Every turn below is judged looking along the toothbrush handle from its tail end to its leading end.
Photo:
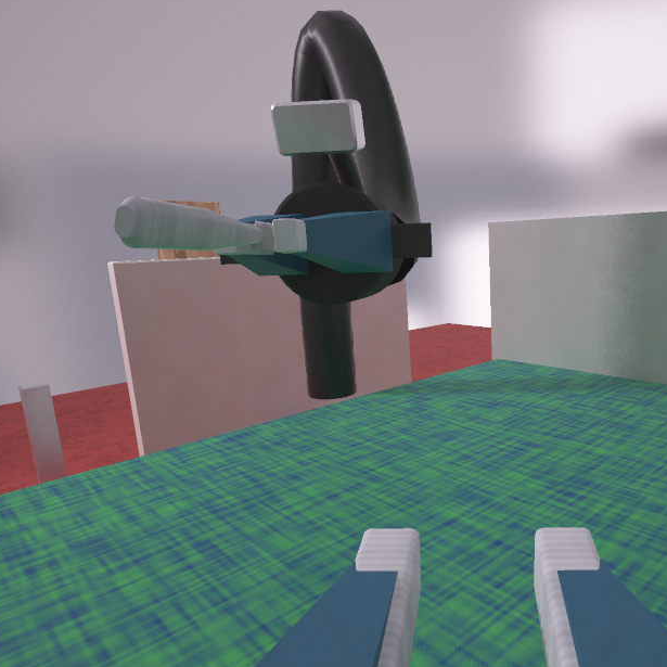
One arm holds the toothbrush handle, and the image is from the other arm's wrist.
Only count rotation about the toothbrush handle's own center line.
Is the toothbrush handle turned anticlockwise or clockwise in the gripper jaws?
anticlockwise
